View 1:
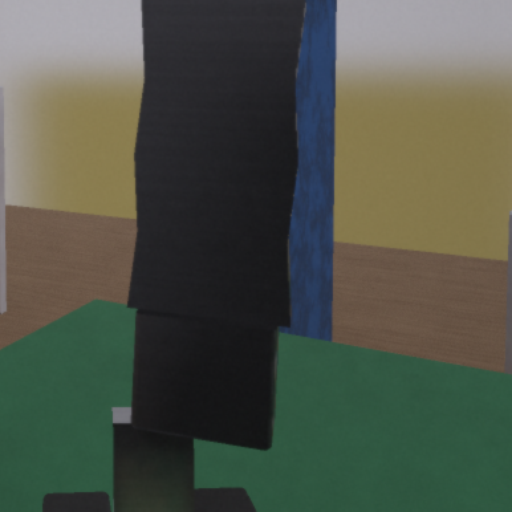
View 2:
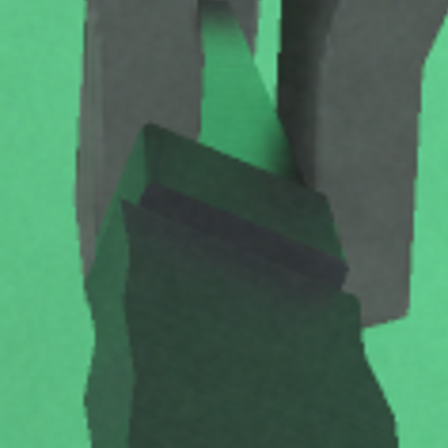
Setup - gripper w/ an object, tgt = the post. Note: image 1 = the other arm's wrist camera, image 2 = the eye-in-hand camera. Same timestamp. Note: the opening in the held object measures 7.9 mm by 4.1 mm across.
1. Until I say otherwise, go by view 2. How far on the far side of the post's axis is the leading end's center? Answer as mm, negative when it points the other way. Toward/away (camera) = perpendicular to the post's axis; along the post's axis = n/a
-5

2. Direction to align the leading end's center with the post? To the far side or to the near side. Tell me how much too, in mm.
5 mm to the far side

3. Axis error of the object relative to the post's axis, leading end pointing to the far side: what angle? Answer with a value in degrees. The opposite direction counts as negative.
1

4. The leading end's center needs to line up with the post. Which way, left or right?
right

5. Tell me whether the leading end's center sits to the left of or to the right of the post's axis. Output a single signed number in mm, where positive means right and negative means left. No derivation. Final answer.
-2

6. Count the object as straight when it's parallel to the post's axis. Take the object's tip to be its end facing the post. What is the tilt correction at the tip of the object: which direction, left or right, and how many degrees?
Left, 3°

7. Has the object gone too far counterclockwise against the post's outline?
No

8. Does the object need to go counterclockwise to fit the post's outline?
Yes

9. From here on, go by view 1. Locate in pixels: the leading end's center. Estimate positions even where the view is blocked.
(204, 422)

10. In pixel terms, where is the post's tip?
(151, 414)

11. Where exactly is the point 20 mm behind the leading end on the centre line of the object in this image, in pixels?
(215, 195)

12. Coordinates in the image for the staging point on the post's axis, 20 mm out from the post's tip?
(149, 200)

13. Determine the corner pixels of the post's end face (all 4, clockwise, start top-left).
(112, 407), (188, 406), (193, 422), (113, 423)

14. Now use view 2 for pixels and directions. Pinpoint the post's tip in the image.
(276, 286)

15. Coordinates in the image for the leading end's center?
(211, 219)

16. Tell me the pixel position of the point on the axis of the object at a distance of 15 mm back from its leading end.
(227, 331)

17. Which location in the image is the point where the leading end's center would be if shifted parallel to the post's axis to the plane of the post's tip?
(209, 214)

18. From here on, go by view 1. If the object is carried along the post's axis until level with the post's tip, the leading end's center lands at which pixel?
(204, 432)

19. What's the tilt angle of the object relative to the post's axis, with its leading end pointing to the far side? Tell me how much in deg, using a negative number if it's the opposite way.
-1
